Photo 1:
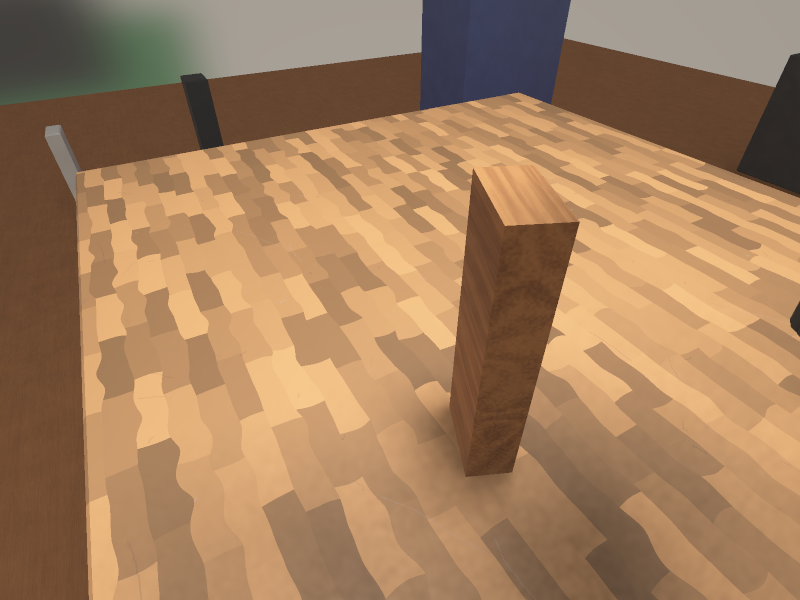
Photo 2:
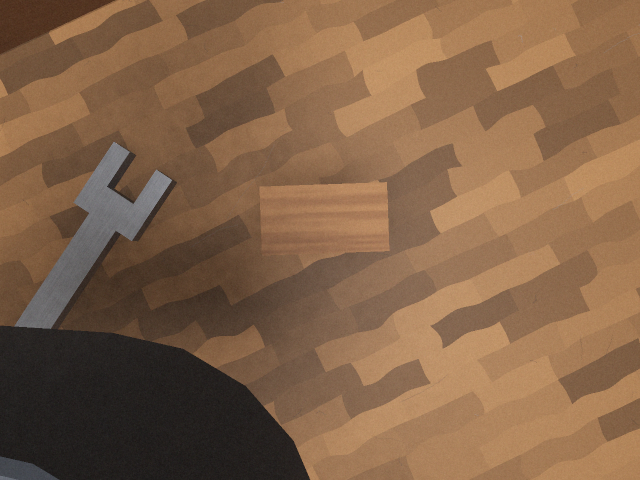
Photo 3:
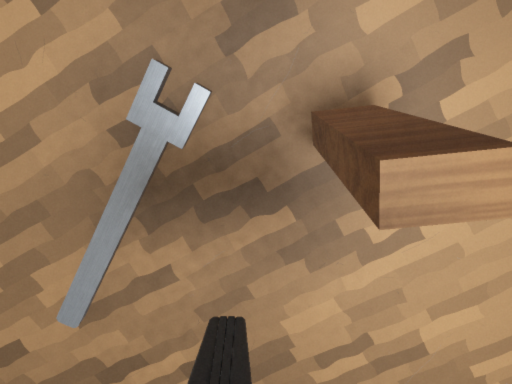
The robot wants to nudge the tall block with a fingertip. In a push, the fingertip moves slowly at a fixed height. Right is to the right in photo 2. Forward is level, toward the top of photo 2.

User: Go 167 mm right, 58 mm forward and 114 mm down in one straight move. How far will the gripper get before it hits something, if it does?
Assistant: About 97 mm
